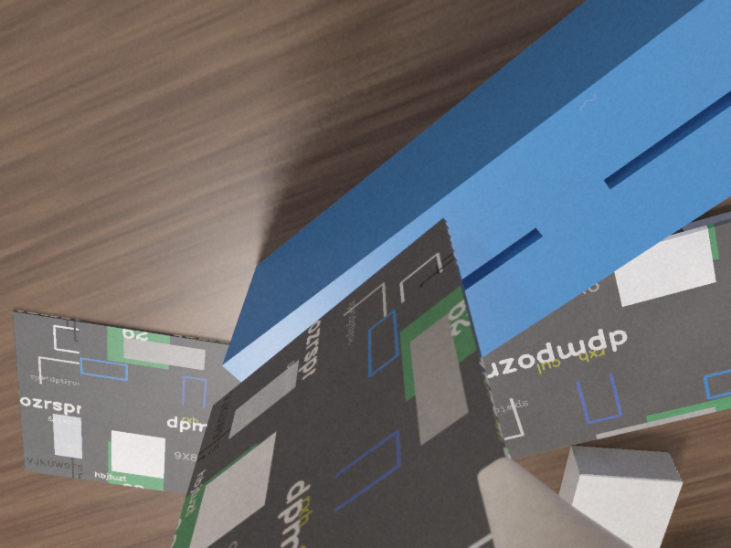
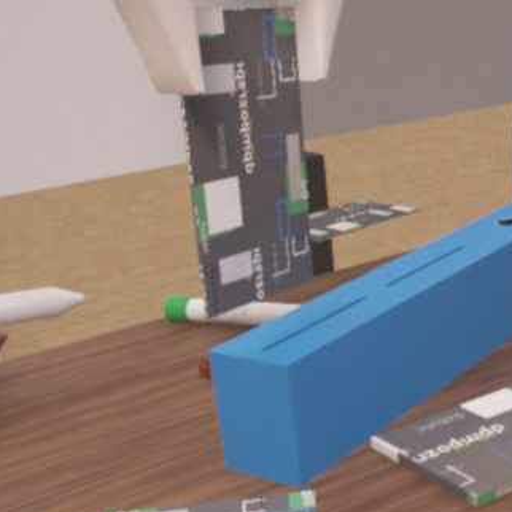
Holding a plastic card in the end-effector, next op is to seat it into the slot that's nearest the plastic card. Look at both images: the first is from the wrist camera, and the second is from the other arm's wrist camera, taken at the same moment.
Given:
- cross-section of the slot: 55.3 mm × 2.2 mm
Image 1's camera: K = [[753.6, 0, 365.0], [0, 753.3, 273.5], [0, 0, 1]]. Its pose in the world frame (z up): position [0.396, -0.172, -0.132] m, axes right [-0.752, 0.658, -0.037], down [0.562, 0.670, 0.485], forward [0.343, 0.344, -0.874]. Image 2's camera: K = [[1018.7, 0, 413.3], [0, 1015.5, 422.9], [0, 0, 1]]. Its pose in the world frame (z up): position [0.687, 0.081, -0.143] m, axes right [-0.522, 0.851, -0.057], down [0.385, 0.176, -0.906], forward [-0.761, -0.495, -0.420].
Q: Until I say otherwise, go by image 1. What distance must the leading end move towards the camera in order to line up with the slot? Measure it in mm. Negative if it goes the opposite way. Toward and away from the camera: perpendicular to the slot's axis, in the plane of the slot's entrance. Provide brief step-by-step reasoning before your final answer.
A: Image 1: leading end at [322, 318], slot at [413, 319]
Image 2: leading end at [262, 298], slot at [317, 322]
Let g be the gap along the axis, d the offset away from image 1's camera, and s the offset to the right in image 1
s ≈ -16.1 mm
In image 1 it looks -0.7 mm out along the axis: 0.54 g + 0.84 d + 0.09 s = -0.7
In image 2 it looks 9.2 mm out along the axis: 0.95 g - 0.32 d + 0.04 s = 9.2
Solving: g = 8.8 mm, d = -4.7 mm
=> -4.7
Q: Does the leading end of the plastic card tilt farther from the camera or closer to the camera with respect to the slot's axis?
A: farther
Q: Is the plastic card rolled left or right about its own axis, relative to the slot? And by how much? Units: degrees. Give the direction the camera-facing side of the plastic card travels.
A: 1 deg left
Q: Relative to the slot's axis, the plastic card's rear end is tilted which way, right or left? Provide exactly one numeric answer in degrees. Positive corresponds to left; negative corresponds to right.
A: -2
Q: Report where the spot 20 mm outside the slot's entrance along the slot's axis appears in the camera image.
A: [416, 386]
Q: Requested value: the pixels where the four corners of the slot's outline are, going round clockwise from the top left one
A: [301, 392], [534, 228], [542, 237], [309, 398]
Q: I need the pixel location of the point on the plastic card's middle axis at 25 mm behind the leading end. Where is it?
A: [314, 407]
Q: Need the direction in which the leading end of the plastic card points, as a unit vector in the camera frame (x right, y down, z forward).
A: [0.00, -0.45, 0.89]
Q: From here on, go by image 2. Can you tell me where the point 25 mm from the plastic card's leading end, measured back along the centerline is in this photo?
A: [255, 219]
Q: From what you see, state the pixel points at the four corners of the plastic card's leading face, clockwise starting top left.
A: [208, 318], [308, 280], [311, 280], [210, 318]
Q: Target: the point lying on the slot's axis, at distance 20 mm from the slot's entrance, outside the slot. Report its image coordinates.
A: [311, 261]
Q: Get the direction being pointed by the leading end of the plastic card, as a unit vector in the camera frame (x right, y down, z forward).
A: [0.03, 0.93, 0.37]
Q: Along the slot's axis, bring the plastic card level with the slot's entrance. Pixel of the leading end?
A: [266, 324]
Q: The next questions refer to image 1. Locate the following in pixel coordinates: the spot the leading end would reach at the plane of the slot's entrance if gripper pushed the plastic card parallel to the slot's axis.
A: [326, 292]
